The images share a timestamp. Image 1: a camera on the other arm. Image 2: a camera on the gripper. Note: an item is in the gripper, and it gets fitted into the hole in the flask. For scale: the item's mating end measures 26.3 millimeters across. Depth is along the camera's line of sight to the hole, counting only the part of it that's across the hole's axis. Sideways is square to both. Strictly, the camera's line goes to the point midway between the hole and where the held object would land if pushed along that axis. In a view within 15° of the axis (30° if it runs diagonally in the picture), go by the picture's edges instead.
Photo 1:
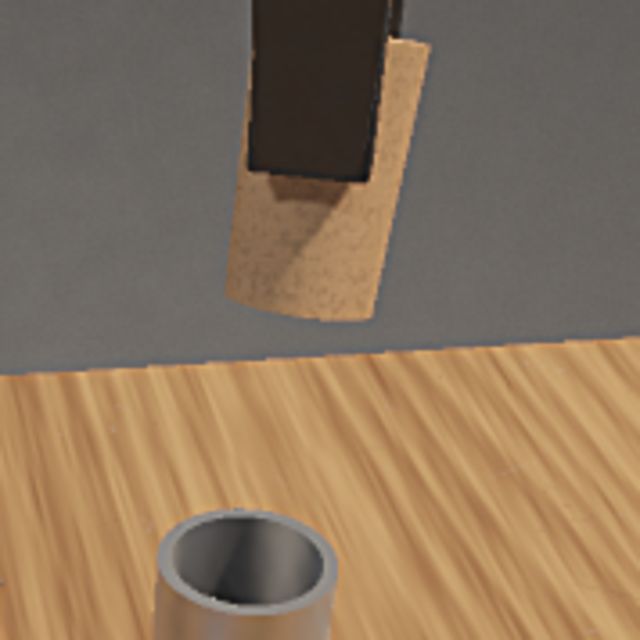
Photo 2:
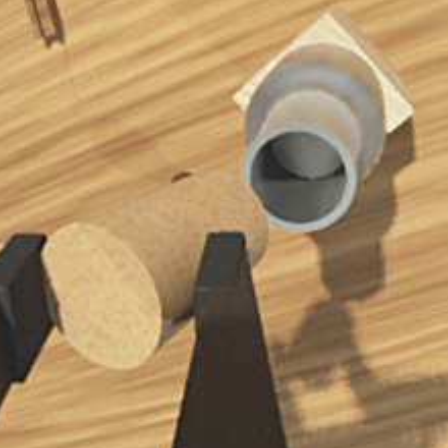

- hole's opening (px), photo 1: (247, 559)
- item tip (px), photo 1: (297, 303)
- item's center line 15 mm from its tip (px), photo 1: (312, 212)
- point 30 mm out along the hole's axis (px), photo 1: (262, 414)
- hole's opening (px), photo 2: (298, 178)
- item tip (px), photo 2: (219, 224)
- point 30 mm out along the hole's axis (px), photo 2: (285, 216)
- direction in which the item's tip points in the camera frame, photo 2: [0.43, -0.34, 0.83]
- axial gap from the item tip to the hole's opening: 44 mm
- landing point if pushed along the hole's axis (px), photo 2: (250, 166)
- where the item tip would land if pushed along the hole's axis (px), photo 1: (274, 520)
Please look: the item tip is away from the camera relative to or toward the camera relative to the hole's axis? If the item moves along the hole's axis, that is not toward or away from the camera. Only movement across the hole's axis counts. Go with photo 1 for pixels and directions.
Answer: away
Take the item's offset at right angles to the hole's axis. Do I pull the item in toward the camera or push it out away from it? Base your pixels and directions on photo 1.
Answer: Pull it in toward the camera, 13 mm.
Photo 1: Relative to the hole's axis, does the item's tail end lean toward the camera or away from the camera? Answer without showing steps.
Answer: away
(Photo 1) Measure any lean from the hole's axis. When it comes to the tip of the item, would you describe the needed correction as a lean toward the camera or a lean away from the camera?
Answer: Away
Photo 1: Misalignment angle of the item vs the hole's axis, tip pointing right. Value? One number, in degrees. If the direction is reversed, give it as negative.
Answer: -3
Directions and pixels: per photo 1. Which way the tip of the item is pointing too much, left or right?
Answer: It points too much to the left.
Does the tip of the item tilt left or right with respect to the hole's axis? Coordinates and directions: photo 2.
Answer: right
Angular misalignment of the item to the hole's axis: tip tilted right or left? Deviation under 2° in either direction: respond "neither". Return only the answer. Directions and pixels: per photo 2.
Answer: right
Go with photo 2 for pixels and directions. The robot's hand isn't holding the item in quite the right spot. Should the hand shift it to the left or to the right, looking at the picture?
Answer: It should shift it to the right.
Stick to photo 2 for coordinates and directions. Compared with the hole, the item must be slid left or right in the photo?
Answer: Right
